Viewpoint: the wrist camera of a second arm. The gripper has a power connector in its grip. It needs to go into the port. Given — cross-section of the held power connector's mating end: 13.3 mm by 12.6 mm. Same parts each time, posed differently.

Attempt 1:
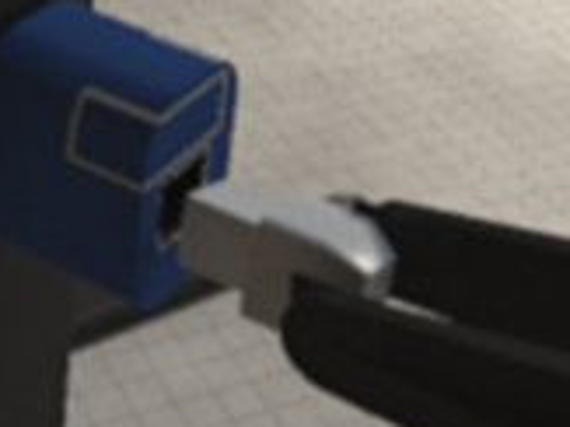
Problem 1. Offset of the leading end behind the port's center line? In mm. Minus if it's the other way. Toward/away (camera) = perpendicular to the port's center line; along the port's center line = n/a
1.8

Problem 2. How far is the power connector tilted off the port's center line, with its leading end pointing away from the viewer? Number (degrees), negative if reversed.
3

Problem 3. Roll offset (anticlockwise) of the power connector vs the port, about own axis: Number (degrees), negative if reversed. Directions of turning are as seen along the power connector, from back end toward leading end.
-15
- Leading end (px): [200, 221]
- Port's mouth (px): [181, 199]

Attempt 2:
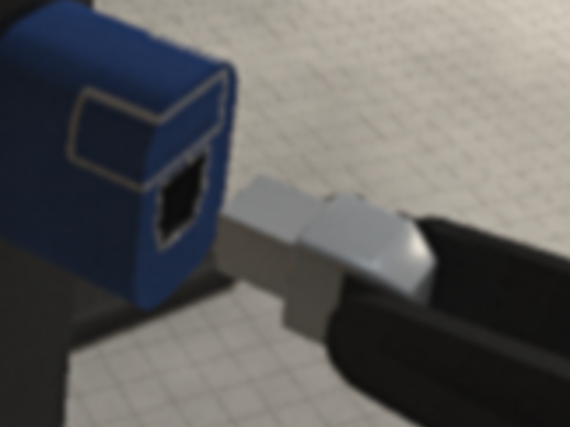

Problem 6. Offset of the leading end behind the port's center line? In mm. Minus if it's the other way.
0.0

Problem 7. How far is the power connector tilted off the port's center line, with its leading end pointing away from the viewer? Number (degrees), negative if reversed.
0

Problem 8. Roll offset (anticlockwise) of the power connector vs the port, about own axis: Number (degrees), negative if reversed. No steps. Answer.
0
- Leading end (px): [234, 223]
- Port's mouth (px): [181, 199]

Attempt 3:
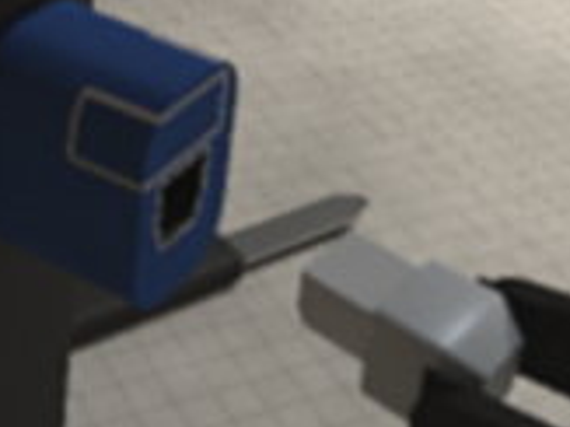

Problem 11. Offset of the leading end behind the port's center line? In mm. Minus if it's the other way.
3.6

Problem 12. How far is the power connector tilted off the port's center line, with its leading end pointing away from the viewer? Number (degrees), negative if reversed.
7

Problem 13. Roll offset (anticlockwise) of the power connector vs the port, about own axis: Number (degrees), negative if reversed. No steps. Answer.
4
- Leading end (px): [322, 279]
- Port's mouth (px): [181, 199]
